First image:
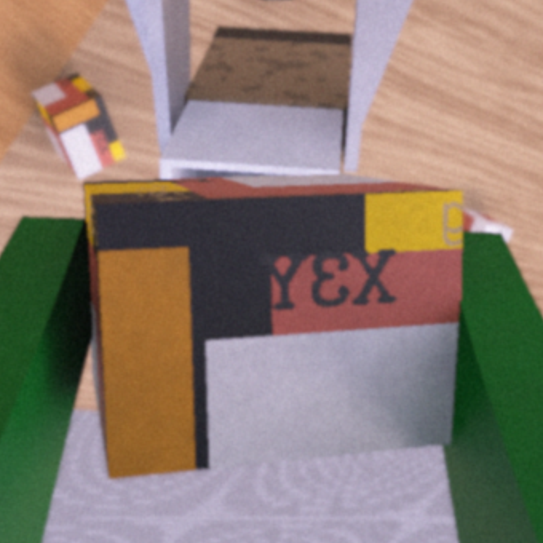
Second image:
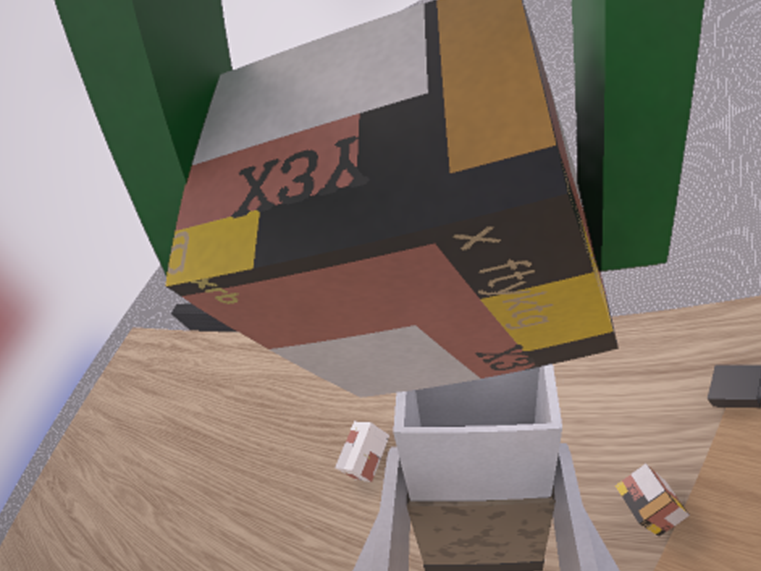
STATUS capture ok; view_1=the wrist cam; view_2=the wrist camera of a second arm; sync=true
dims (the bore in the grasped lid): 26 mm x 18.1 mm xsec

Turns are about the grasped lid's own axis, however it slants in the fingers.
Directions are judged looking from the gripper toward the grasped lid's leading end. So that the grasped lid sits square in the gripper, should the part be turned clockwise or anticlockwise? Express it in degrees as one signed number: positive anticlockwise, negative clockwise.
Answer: -3
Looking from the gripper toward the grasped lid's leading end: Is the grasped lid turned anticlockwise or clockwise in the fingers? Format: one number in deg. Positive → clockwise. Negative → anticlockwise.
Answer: -3
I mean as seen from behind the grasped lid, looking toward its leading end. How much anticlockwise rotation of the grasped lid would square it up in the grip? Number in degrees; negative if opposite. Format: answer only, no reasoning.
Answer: -3
